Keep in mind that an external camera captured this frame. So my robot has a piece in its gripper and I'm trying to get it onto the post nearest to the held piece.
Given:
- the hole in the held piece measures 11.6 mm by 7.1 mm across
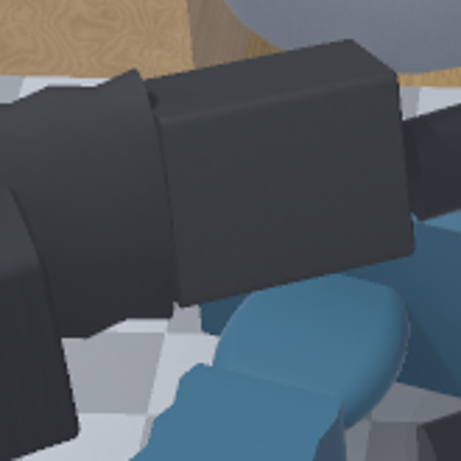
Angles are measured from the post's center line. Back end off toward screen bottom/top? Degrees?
Toward screen top, 4°
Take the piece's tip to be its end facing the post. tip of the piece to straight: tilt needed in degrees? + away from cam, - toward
-3°
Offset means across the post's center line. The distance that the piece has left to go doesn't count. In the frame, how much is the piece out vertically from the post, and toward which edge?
3.0 mm, toward the top edge
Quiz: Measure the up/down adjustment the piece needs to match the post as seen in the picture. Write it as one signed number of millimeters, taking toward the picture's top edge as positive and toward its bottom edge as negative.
-3.0 mm
